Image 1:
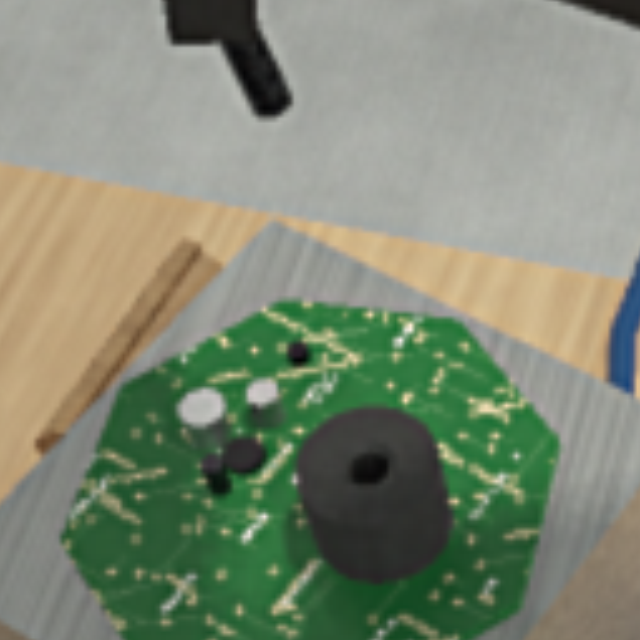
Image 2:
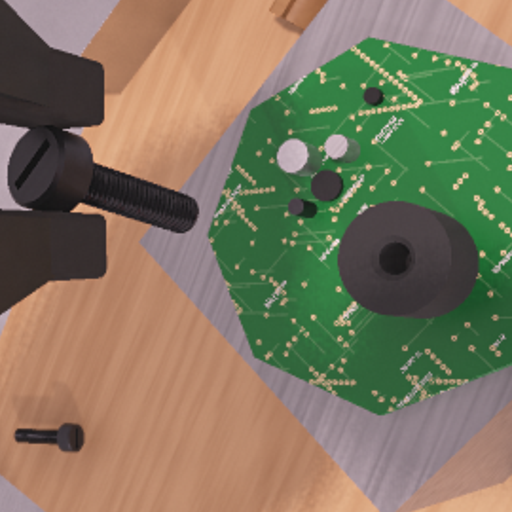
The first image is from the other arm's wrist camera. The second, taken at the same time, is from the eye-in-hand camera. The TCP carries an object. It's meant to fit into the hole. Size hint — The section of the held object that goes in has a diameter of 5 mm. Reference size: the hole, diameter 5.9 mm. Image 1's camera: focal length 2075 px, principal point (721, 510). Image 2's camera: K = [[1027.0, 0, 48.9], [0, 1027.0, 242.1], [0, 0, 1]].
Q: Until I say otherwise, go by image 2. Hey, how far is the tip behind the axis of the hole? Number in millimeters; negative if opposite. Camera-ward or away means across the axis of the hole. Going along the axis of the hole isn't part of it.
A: -1

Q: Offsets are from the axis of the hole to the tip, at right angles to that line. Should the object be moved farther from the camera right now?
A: Yes

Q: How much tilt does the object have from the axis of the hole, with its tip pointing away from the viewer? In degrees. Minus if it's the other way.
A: -10.6

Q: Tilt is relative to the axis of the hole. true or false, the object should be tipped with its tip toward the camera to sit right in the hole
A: false

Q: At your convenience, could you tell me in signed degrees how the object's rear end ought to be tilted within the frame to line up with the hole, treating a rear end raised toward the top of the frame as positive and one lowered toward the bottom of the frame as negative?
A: -4.5°

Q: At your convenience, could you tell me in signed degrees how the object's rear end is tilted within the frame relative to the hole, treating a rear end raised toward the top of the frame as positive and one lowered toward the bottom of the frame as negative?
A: +4.5°
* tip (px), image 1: (273, 105)
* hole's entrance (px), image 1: (367, 464)
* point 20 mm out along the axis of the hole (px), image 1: (343, 380)
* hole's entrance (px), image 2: (392, 258)
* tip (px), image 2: (184, 214)
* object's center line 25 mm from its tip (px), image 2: (35, 165)
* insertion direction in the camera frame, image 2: [0.63, 0.09, 0.77]
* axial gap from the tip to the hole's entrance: 72 mm
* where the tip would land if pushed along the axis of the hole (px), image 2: (396, 258)
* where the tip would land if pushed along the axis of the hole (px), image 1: (371, 464)
